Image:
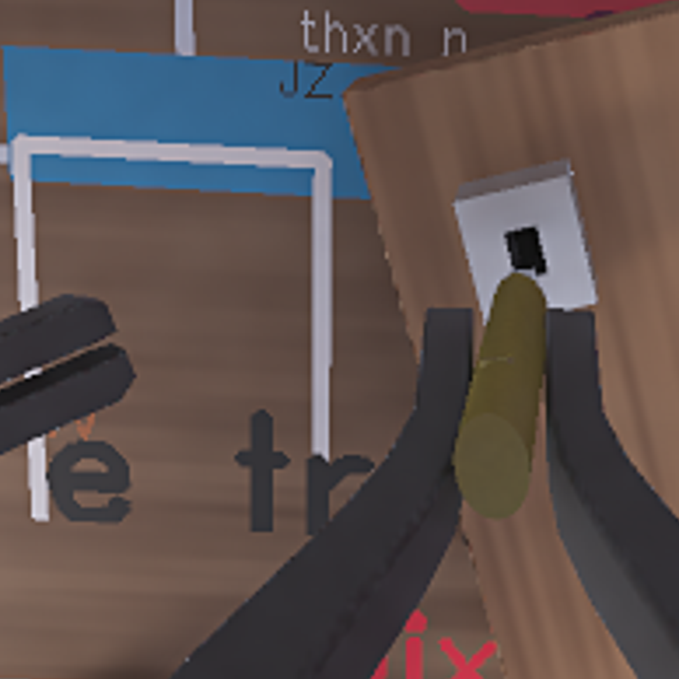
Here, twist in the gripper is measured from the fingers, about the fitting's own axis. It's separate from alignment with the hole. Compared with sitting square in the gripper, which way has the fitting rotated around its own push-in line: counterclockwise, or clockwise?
It has rotated counterclockwise, by 8 degrees.
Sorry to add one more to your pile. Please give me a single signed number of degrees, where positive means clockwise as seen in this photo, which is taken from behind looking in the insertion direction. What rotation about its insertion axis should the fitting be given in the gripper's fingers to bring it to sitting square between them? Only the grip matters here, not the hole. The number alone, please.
8
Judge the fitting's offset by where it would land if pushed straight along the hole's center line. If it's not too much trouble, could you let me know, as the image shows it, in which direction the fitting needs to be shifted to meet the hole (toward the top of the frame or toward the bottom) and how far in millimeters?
Toward the top of the frame, 1 mm
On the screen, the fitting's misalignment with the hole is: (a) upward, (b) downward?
(b) downward
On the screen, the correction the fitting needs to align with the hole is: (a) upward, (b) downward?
(a) upward
